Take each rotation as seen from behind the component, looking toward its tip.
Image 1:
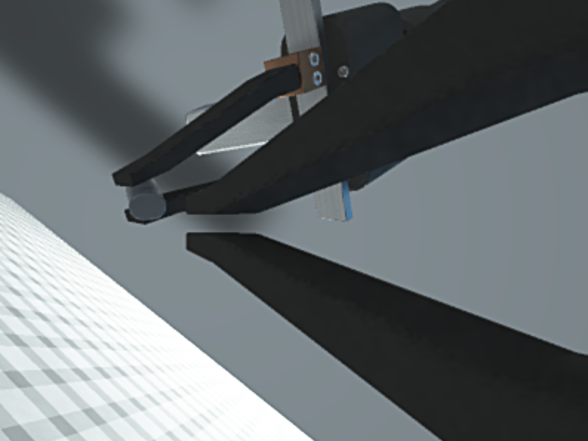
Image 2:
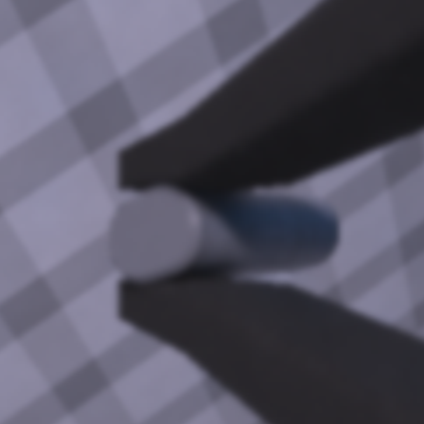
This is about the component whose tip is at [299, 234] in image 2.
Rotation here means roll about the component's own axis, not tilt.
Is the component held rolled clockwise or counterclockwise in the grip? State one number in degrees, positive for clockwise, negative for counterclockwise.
-15.1
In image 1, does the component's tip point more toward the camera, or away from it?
Toward
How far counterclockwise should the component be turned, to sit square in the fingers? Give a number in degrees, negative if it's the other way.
-15.1
